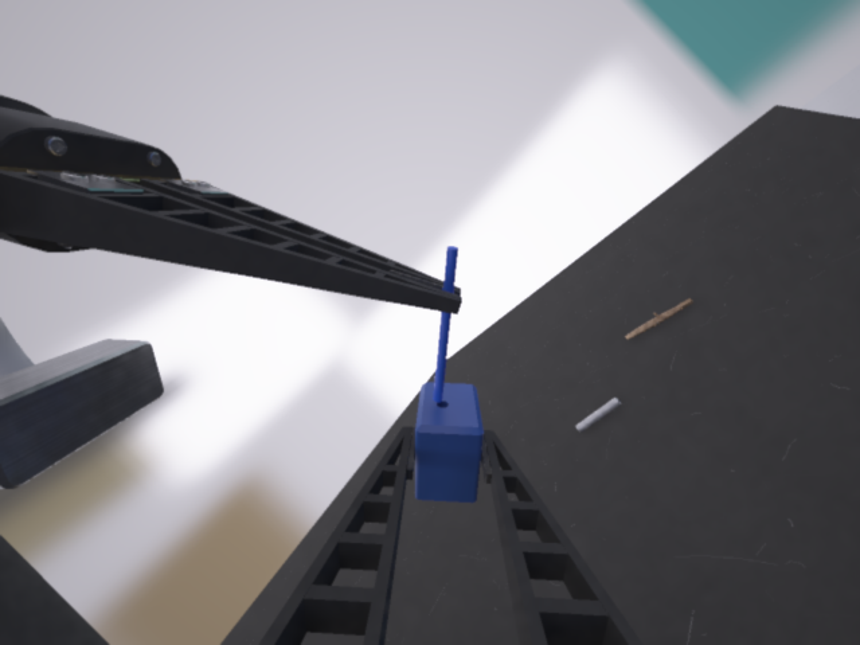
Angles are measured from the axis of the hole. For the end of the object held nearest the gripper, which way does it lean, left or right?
right

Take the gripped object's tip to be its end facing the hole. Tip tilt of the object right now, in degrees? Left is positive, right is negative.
+2.8°

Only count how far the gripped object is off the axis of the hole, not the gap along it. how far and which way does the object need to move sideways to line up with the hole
2.3 mm right

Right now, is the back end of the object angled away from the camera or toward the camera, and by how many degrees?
Toward the camera, 8.0 degrees
